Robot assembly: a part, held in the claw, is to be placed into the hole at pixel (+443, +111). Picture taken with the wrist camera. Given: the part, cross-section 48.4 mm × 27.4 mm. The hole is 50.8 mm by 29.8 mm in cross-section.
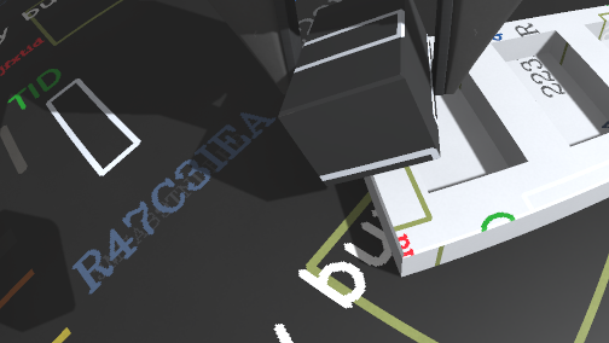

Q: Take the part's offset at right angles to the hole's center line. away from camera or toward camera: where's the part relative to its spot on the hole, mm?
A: toward camera, 10.2 mm

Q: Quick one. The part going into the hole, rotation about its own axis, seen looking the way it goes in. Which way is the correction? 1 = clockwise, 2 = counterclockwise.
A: 2

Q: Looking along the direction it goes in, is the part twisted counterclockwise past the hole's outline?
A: No.

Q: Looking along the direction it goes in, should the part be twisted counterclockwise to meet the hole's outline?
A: Yes.

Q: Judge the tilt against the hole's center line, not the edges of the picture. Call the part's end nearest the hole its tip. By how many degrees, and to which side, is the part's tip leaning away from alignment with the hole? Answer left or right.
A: 22 degrees, right

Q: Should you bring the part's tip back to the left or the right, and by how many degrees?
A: The left, 22°

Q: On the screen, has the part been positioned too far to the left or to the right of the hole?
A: It has been positioned too far to the left.

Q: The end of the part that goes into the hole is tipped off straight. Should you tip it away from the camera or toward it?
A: away
